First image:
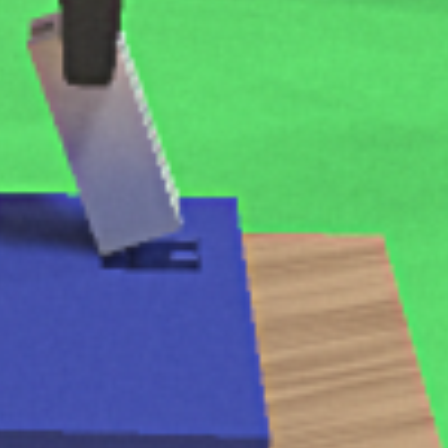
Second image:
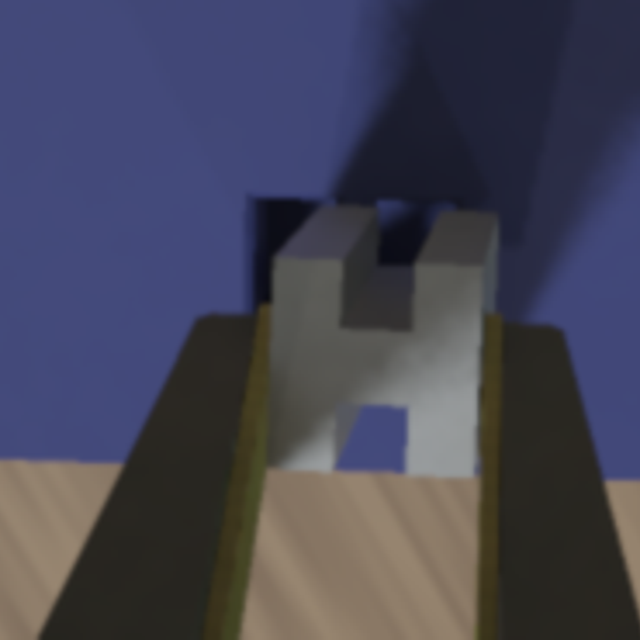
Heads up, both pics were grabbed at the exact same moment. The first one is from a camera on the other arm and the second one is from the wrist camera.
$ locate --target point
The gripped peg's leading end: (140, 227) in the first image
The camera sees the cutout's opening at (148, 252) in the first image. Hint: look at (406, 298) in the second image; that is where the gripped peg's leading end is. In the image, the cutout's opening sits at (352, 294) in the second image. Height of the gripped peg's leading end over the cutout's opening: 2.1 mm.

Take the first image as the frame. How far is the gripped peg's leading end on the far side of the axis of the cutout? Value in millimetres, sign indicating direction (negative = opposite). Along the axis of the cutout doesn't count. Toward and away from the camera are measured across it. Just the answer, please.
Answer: +3

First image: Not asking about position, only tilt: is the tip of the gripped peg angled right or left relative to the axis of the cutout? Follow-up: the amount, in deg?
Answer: 20° right
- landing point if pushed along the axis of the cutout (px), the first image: (139, 243)
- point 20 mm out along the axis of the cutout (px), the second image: (331, 474)
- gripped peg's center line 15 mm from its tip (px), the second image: (390, 333)
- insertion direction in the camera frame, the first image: [-0.01, 0.91, 0.42]

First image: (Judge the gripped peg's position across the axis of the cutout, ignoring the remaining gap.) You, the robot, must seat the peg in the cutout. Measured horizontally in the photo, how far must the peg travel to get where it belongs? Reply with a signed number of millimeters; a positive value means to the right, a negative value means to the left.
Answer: +1 mm
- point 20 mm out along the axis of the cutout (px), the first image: (155, 91)

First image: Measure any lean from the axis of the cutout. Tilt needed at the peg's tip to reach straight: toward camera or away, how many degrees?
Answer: Toward, 3°

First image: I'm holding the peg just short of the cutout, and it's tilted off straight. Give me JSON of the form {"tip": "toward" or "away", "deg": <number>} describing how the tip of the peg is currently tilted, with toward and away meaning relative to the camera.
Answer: {"tip": "away", "deg": 3}
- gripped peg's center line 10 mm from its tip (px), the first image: (114, 152)
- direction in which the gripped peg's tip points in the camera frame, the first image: [0.34, 0.85, 0.41]
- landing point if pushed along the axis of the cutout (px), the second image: (407, 281)

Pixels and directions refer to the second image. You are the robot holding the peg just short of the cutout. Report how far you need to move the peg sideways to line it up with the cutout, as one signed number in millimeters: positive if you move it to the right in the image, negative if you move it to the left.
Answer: -3 mm

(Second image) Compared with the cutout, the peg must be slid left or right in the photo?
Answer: Left
